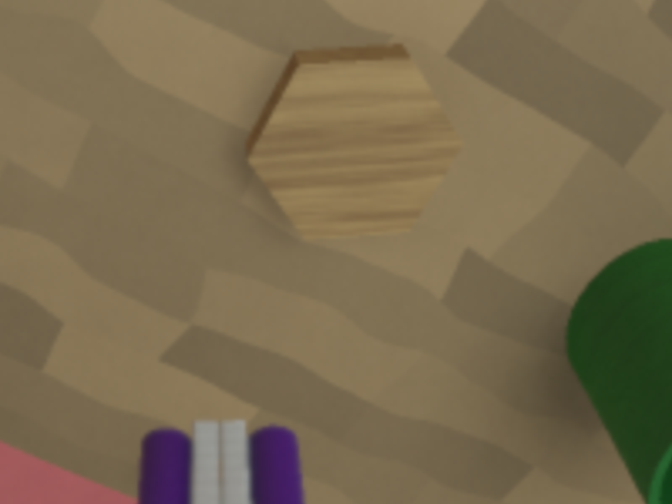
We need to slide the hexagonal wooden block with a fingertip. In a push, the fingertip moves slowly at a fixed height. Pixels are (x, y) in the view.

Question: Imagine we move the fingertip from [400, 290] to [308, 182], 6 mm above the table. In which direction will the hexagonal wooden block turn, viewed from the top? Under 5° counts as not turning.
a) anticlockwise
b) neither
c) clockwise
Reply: c
